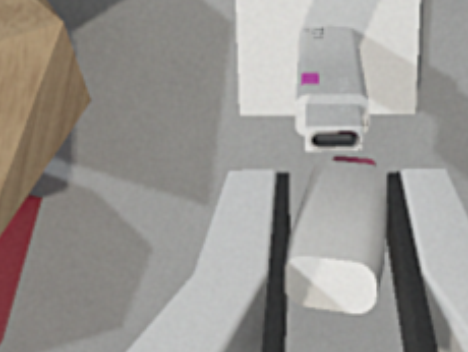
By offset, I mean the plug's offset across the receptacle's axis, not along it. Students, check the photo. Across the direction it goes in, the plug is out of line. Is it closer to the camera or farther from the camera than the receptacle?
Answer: Farther

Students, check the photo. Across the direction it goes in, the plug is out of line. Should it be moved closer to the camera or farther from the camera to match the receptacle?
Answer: Closer

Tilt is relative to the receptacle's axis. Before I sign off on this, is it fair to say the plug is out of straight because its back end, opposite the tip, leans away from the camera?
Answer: No

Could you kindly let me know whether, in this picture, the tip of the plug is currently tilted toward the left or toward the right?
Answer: The tip is tilted toward the right.

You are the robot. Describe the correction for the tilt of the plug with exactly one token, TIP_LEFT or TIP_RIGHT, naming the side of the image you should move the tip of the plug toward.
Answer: TIP_LEFT

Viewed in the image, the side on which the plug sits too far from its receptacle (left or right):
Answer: Right

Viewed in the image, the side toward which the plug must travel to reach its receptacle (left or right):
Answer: Left
